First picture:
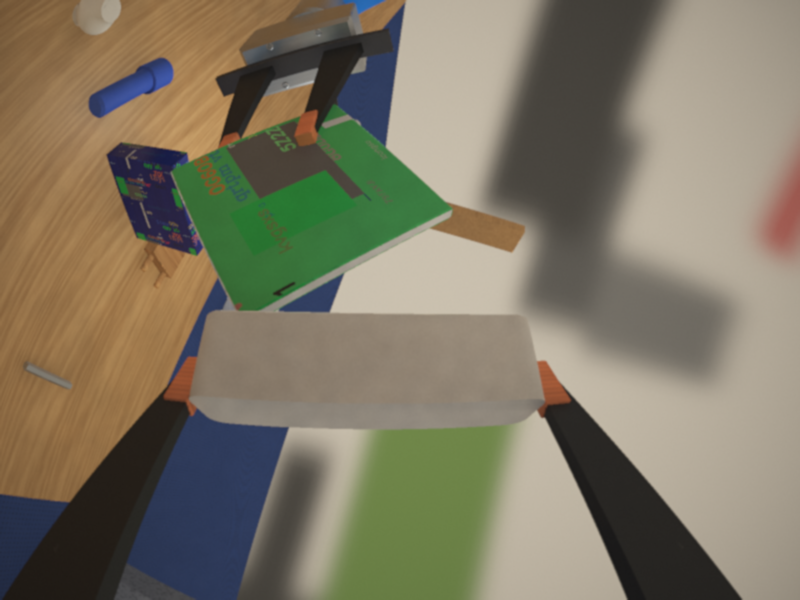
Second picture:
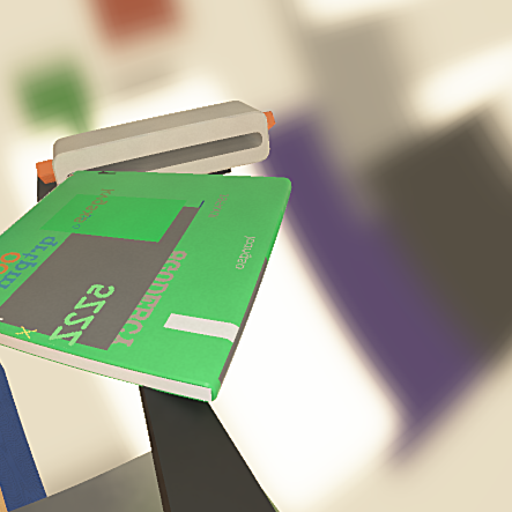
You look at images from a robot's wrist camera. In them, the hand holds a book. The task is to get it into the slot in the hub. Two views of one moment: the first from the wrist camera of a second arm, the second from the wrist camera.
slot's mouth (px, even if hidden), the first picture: [368, 331]
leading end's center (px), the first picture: [357, 261]
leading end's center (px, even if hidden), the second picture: [173, 179]
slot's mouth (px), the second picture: [167, 158]
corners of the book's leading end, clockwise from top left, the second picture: [76, 171], [287, 178], [287, 192], [79, 182]
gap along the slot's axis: 28.5 mm
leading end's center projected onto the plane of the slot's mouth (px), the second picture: [157, 157]
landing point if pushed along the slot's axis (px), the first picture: [354, 333]
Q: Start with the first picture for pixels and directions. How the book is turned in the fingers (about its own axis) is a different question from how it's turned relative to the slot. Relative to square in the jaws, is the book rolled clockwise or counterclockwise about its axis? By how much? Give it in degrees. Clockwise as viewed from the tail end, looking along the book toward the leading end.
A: 18° counterclockwise
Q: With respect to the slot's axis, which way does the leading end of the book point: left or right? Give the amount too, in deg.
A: 35° right
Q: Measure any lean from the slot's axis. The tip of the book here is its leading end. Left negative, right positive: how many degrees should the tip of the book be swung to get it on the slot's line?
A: -35°
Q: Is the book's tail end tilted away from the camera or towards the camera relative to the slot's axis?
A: towards
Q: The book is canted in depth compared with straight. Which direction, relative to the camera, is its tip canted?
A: Away from the camera
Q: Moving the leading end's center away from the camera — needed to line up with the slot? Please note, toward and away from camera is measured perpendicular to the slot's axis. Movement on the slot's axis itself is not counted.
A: no
